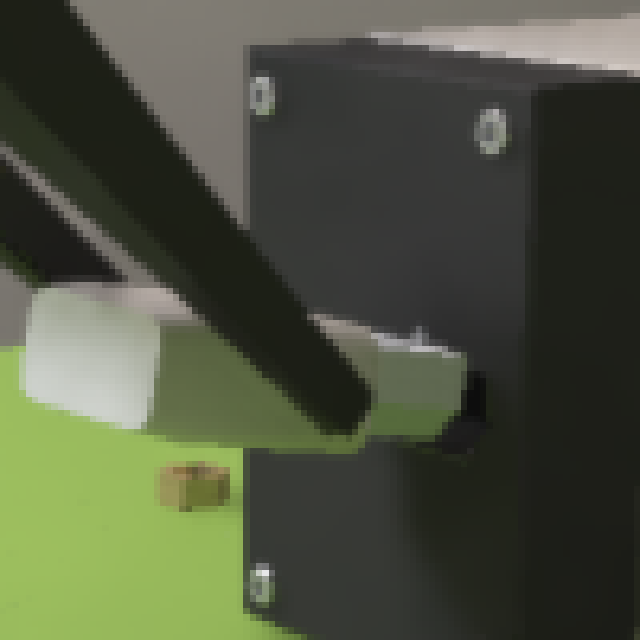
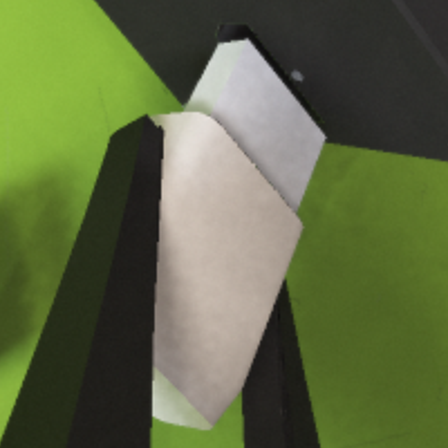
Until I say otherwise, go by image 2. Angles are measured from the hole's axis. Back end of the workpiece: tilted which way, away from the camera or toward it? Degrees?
Toward the camera, 9°
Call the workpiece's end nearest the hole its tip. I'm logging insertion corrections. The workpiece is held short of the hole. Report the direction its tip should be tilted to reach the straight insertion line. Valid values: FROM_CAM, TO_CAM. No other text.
TO_CAM
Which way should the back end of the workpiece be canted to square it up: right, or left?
It should be canted left.
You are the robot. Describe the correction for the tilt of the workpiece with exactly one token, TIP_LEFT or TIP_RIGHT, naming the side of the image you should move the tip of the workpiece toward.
TIP_RIGHT
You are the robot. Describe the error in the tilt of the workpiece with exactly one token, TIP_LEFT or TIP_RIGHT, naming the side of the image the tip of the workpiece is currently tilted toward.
TIP_LEFT
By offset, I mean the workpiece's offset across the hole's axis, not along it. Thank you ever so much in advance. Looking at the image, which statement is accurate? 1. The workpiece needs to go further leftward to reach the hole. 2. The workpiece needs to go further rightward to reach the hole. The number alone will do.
1
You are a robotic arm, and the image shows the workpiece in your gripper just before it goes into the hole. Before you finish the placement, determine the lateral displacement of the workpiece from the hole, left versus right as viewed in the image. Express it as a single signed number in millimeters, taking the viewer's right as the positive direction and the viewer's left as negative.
+1.6 mm
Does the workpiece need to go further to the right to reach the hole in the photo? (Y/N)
N
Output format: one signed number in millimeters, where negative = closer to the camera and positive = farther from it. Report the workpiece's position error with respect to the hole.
-2.5
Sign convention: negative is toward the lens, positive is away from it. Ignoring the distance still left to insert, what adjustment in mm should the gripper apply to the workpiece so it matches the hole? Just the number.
2.5
